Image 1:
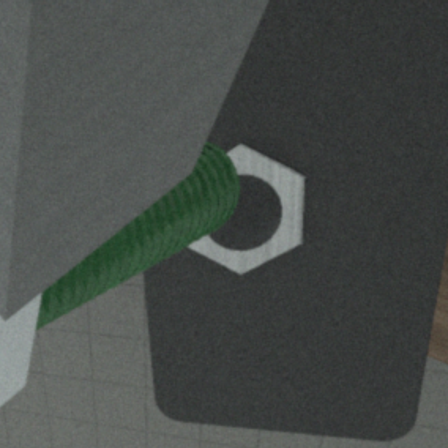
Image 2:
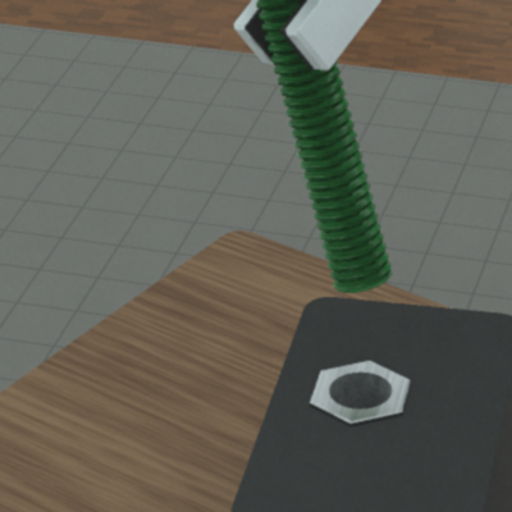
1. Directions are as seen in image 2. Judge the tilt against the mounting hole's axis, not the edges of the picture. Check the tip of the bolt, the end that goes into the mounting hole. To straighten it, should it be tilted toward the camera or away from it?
Away from it

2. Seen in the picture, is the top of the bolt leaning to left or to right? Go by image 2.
left

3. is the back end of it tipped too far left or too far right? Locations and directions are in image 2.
left

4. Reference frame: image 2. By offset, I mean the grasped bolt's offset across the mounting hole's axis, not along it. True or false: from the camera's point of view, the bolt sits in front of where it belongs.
False

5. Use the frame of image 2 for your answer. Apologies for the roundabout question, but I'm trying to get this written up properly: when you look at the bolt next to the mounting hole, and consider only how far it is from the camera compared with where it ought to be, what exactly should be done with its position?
Move it closer to the camera

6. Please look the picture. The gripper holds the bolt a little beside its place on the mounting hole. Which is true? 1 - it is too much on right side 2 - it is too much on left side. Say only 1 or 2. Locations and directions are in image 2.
1

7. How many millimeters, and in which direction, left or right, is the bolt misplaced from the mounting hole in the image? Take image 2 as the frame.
1.2 mm, right

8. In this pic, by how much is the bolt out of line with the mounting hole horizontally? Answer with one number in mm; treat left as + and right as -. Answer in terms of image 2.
-1.2 mm
